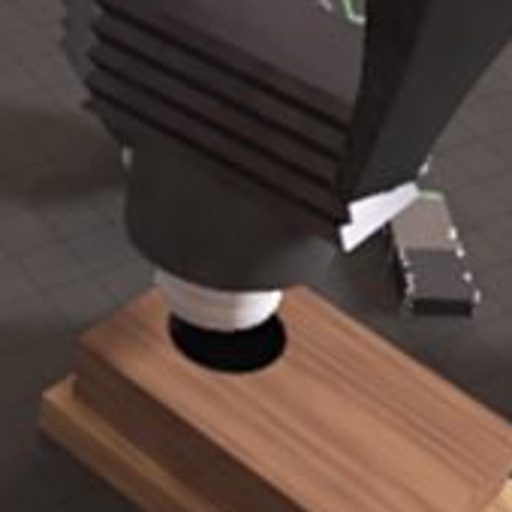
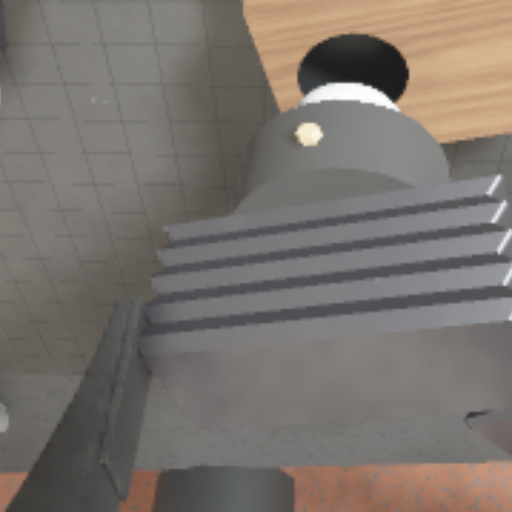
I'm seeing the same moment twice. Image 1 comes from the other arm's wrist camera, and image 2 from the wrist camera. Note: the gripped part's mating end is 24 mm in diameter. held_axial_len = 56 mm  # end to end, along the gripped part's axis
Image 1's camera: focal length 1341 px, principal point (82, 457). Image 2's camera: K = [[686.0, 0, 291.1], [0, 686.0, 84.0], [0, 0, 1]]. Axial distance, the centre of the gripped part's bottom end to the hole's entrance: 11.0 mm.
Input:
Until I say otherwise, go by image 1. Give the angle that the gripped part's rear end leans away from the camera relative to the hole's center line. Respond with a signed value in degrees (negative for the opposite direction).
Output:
+3
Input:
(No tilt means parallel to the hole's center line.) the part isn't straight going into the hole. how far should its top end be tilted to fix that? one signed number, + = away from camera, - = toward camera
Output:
-3°
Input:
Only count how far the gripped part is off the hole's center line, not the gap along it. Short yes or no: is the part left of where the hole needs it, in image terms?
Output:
Yes
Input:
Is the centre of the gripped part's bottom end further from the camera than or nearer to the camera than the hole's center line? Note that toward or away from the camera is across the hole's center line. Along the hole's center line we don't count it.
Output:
nearer
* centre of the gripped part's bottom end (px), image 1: (216, 290)
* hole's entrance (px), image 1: (227, 330)
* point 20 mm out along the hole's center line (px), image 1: (244, 254)
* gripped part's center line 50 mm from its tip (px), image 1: (264, 56)
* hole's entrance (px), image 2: (352, 78)
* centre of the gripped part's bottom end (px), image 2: (345, 125)
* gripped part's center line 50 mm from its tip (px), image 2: (337, 343)
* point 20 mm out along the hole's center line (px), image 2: (355, 143)
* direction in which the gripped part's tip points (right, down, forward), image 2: [0.09, -0.62, 0.78]
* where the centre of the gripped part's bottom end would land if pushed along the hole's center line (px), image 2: (344, 91)
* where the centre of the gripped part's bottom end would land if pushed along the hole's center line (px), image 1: (207, 331)
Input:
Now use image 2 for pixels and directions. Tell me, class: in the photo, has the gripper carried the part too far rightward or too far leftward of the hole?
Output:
It has carried it too far leftward.
